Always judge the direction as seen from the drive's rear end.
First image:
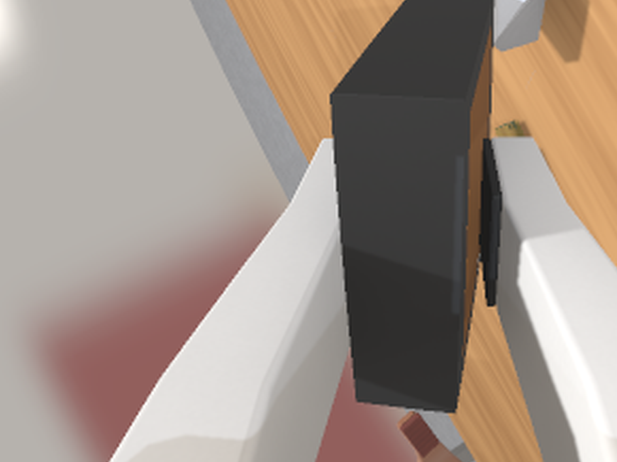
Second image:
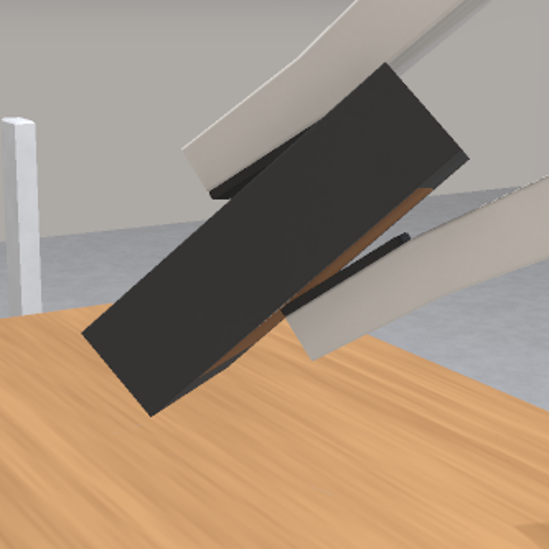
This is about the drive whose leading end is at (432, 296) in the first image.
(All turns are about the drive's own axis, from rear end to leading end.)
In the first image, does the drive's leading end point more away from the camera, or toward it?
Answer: away
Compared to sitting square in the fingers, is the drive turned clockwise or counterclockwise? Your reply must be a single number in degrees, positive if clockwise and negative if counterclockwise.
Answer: 9
